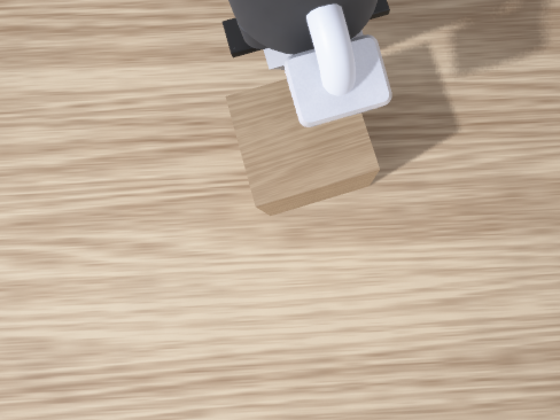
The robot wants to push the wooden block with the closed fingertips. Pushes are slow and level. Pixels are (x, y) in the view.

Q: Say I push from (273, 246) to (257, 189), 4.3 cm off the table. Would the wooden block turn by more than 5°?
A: Yes

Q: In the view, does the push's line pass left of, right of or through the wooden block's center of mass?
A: Left of it

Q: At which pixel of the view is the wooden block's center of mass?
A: (304, 145)

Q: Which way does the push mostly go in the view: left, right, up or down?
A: up
